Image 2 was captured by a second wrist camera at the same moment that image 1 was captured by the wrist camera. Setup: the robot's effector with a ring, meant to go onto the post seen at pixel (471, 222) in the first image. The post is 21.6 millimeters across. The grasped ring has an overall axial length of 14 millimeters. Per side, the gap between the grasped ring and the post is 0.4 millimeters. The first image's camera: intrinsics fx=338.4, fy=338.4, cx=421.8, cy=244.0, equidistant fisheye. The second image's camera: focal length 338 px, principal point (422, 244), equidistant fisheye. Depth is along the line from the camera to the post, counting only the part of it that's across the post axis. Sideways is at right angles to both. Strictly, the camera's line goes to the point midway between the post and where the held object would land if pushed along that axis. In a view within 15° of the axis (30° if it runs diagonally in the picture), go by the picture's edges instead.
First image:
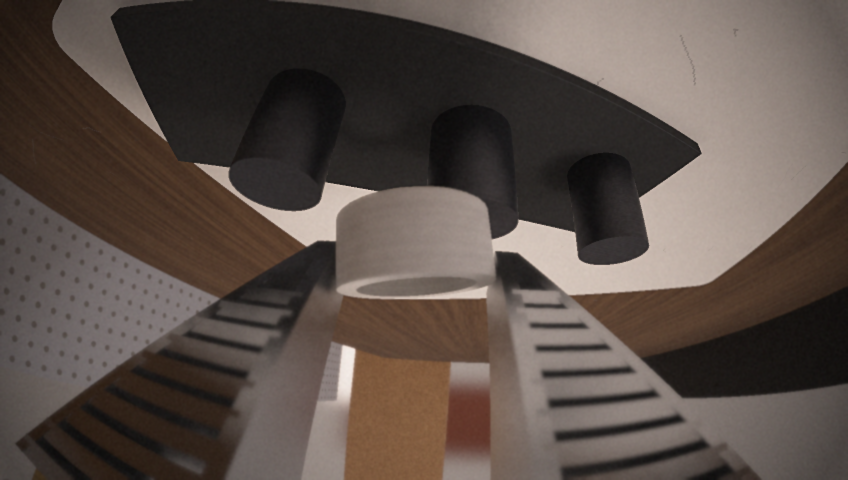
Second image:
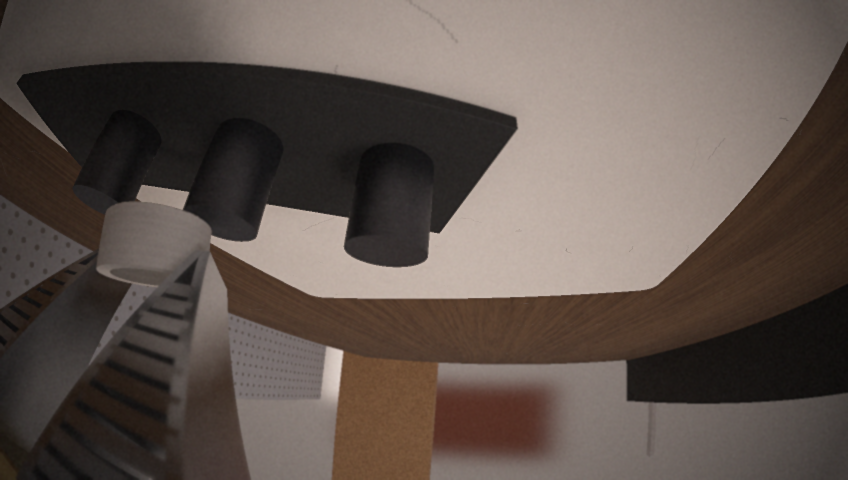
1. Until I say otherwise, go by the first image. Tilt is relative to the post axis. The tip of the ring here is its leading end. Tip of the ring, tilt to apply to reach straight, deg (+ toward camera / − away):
-7°
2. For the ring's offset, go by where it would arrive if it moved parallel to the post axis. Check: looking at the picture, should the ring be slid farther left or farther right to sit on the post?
Farther right
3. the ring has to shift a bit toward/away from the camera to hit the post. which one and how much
away, 9.9 mm
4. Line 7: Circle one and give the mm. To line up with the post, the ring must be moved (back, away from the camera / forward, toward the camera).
Back, away from the camera, 9.9 mm
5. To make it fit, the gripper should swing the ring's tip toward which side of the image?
Right
